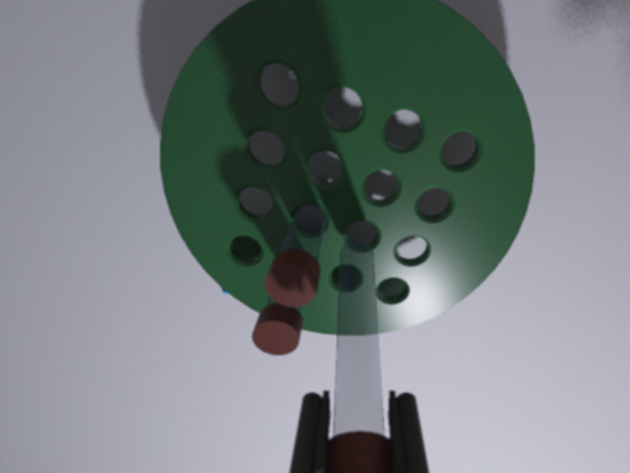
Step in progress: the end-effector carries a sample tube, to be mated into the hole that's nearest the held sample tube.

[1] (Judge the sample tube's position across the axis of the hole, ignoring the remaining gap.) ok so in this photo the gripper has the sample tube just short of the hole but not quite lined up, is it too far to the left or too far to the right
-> too far to the left
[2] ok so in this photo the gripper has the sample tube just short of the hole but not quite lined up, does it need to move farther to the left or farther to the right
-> farther to the right
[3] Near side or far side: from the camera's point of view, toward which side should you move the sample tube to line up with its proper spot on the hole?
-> Near side
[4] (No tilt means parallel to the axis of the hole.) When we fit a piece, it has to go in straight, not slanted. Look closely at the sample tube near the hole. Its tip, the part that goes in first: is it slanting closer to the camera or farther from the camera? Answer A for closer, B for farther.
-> A
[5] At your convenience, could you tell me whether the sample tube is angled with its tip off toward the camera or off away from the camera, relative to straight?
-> Toward
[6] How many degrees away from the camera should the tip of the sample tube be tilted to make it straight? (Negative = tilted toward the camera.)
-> 11°
